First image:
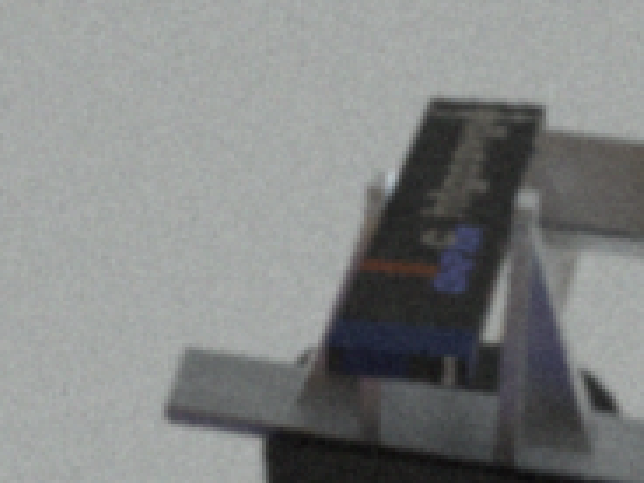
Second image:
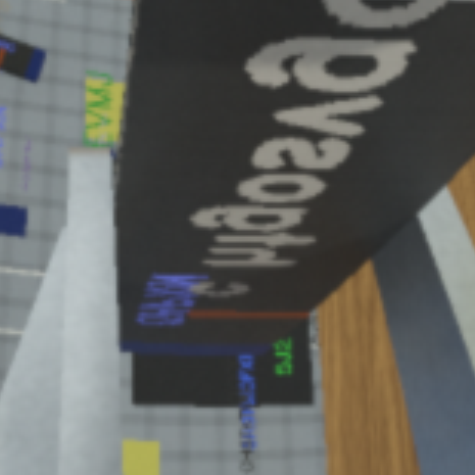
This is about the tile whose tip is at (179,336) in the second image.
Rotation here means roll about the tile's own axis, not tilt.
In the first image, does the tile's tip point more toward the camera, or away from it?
Toward
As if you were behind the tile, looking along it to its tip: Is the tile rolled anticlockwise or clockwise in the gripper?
Clockwise
